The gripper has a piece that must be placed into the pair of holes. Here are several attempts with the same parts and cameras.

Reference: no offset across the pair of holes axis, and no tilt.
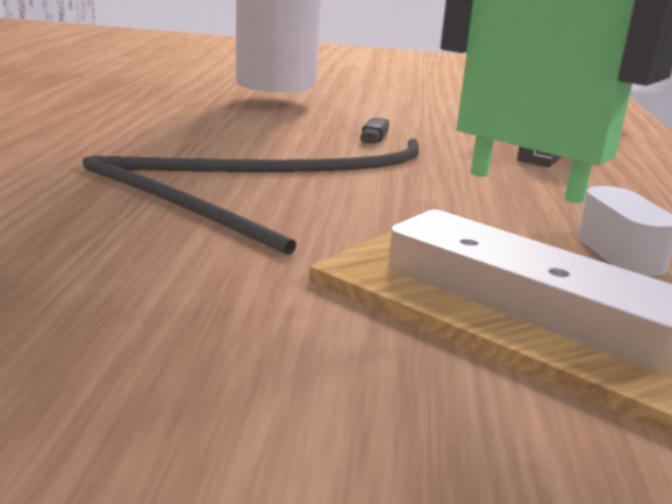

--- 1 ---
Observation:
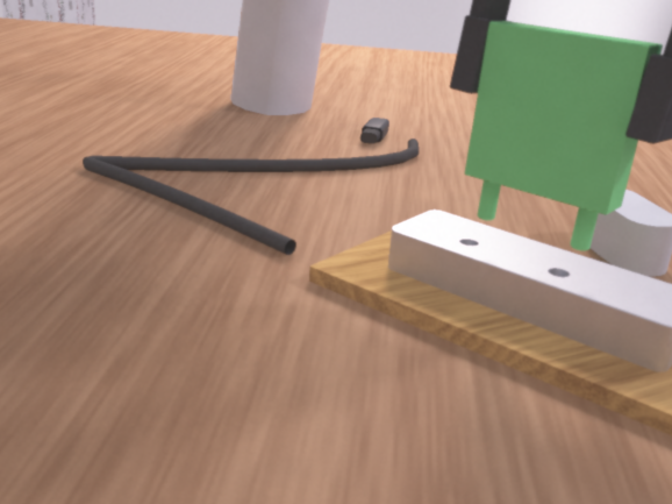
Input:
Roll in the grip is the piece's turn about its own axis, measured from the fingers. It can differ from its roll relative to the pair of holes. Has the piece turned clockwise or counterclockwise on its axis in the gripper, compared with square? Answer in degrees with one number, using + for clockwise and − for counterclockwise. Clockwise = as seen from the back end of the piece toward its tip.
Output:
0

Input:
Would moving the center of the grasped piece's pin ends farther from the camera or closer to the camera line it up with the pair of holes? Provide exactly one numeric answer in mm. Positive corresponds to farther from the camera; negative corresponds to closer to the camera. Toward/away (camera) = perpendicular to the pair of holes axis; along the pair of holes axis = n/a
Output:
2

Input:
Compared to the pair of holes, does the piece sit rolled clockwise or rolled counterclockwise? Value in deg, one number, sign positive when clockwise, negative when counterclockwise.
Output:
0

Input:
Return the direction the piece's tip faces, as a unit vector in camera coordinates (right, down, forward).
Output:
[-0.09, 0.91, 0.40]

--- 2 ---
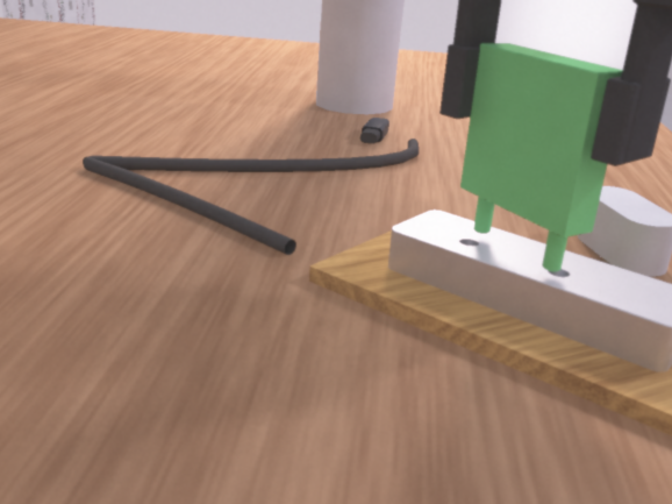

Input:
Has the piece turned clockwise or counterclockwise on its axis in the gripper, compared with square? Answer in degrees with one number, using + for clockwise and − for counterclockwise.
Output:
9

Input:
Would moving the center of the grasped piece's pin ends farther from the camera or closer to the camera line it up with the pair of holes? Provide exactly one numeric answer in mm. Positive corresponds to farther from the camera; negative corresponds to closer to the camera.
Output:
0

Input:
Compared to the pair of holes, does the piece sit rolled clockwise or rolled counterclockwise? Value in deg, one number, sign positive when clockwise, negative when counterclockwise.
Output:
20

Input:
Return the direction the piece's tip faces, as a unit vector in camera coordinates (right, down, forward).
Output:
[-0.06, 0.90, 0.43]

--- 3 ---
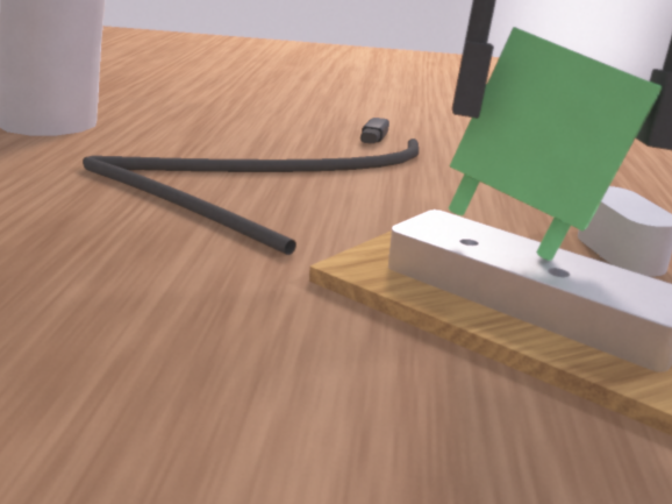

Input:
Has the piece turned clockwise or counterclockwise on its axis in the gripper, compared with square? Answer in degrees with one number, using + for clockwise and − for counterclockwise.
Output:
17

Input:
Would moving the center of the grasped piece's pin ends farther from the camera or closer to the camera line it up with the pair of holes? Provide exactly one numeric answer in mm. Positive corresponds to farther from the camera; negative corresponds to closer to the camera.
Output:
-6

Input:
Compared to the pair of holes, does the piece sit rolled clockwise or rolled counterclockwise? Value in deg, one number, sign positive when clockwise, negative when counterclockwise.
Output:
-12

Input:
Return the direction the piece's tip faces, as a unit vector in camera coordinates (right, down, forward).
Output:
[-0.37, 0.87, 0.34]

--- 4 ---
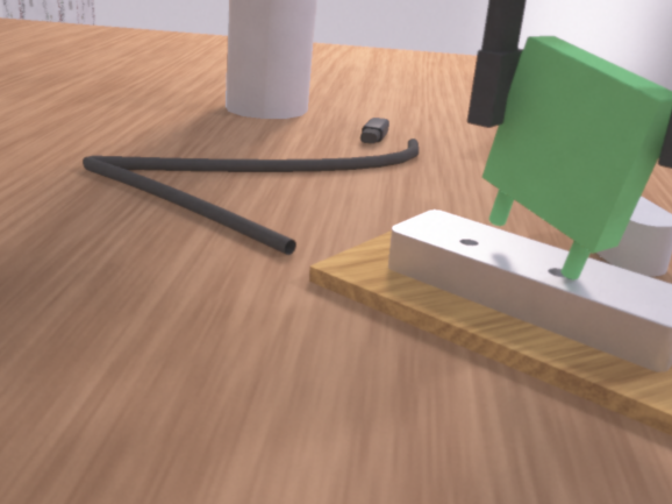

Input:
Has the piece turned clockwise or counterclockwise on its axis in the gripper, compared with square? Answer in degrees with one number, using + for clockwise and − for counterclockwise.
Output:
18

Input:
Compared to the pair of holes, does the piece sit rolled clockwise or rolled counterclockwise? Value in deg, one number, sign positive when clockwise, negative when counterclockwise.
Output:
15

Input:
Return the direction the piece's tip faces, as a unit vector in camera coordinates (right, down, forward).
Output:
[-0.17, 0.81, 0.56]

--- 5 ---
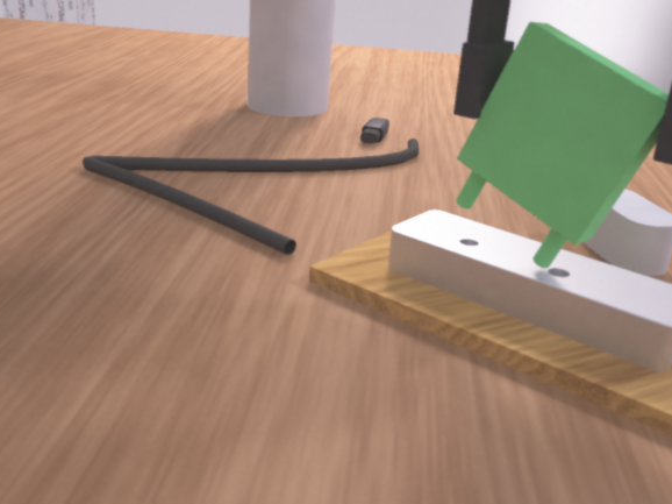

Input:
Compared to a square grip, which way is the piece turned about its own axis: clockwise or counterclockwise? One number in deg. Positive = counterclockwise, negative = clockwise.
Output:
-1

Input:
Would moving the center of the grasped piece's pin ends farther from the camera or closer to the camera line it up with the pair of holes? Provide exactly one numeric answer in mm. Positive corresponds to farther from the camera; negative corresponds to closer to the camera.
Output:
0

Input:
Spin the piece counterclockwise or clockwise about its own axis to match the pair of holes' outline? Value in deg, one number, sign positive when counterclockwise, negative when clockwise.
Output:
2

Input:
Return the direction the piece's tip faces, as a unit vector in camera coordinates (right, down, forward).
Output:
[-0.36, 0.77, 0.53]
